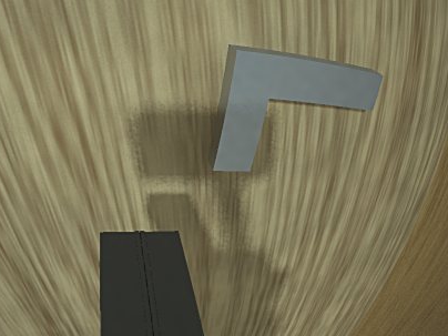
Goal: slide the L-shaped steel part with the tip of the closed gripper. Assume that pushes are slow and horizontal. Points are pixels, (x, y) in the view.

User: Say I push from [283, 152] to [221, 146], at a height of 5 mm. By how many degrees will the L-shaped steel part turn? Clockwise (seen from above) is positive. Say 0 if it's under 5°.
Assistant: 25
